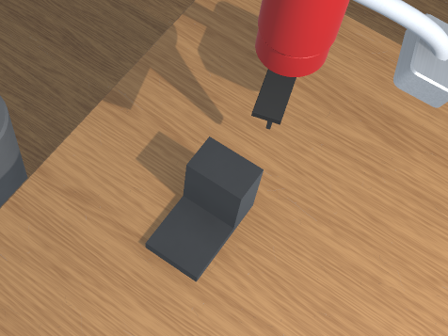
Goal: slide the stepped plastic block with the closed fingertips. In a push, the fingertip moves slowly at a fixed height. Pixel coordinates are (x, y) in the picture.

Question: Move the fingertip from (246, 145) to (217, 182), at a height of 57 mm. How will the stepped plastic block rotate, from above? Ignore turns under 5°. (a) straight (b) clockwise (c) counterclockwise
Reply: a

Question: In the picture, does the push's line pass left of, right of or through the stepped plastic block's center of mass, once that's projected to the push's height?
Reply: Through it

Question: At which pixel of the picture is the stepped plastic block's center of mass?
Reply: (214, 196)
